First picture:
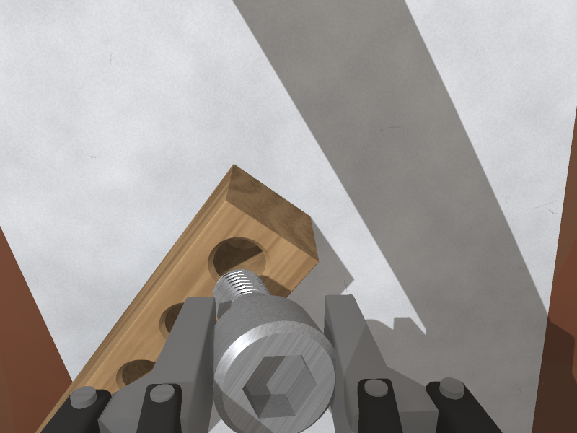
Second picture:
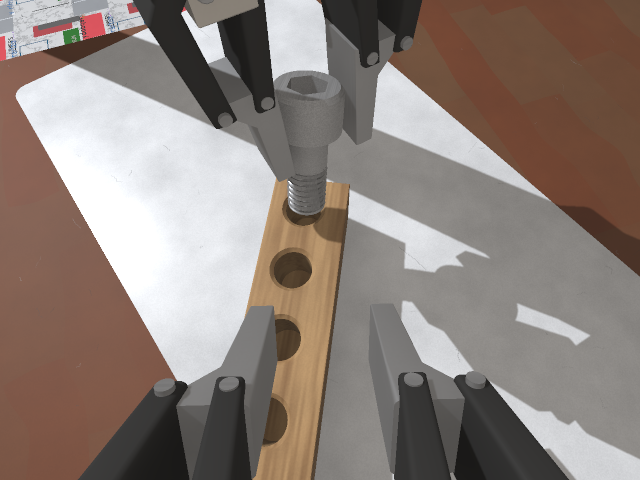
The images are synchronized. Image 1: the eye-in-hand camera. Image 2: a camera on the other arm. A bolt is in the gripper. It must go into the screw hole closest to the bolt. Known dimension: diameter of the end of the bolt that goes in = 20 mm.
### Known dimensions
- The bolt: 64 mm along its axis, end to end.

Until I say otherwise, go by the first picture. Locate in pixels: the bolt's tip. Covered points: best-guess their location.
[238, 293]
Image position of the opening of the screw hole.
[239, 265]
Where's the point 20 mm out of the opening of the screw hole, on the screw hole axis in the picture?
[236, 295]
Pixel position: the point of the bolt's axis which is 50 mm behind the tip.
[267, 358]
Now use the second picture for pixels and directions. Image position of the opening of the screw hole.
[303, 208]
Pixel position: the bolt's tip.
[306, 203]
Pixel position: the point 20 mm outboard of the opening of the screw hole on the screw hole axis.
[300, 189]
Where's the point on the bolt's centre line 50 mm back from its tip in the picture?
[307, 116]
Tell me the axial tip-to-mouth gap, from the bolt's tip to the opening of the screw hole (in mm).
12 mm
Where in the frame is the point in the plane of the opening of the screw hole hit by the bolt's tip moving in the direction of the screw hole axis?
[308, 214]
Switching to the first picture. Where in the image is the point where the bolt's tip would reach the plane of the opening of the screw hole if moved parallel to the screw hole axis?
[240, 275]
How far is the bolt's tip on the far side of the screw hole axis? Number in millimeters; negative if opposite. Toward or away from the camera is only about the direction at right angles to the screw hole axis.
5
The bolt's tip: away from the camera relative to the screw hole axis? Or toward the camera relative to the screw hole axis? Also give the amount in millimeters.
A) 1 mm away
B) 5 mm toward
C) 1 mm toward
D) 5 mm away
D
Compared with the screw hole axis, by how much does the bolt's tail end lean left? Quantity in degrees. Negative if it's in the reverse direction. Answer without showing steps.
-10.6
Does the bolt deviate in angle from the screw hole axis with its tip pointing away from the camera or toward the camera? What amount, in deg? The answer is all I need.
Away, 15.9°
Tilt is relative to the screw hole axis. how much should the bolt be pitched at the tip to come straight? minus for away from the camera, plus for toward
+15.9°
